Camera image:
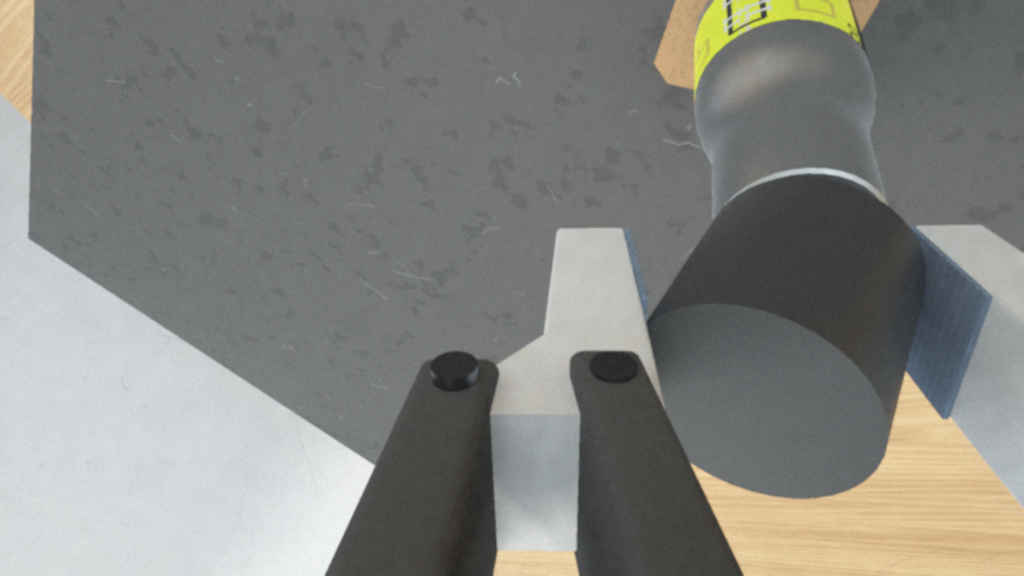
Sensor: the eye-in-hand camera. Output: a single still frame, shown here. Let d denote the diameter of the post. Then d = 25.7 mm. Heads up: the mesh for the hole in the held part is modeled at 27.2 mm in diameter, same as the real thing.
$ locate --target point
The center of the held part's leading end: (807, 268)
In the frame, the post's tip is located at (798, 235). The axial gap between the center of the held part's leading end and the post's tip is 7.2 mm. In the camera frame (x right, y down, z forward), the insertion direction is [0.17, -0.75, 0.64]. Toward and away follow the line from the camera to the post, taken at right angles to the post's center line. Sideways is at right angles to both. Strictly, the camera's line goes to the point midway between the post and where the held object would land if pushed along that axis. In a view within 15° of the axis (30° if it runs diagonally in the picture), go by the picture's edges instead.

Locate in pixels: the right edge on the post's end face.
(887, 222)

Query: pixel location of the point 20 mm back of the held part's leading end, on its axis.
(769, 352)

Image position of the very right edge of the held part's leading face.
(927, 272)

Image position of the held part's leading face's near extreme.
(804, 175)

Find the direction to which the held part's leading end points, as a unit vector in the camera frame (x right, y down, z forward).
[0.52, -0.57, 0.64]

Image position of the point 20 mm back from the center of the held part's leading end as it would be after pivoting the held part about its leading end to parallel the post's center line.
(823, 380)

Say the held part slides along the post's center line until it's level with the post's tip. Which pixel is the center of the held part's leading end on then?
(802, 235)

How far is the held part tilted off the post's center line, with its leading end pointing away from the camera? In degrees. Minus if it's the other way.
15

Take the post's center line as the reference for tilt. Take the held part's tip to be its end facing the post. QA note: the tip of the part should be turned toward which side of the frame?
Left

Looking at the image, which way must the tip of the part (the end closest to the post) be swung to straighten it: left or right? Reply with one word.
left

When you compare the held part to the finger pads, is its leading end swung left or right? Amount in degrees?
29 deg right
